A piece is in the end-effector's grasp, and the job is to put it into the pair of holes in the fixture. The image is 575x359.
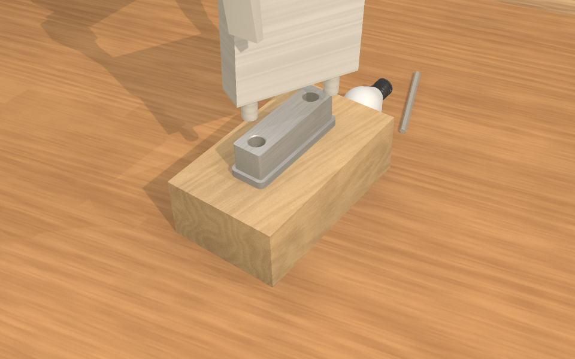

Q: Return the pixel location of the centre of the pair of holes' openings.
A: [284, 118]
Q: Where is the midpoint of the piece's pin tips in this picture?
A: [291, 104]
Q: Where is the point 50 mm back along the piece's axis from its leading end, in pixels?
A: [292, 18]
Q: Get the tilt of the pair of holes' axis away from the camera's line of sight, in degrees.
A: 52°
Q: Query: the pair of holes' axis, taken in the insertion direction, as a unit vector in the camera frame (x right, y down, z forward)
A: [0.02, 0.74, 0.67]
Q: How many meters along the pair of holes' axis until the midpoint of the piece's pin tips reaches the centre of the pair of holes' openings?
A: 0.0107 m
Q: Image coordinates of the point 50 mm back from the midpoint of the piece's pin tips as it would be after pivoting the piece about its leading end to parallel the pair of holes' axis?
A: [288, 16]
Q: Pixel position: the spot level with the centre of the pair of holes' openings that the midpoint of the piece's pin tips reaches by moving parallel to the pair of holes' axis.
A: [291, 121]
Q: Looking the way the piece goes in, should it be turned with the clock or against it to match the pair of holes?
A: Against it
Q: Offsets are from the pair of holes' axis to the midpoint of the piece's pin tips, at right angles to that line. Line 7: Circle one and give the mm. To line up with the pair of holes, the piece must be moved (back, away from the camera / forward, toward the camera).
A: Back, away from the camera, 2.7 mm
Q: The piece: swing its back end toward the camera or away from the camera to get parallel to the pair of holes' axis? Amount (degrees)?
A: away, 2°
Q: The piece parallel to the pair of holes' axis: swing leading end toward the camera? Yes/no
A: yes
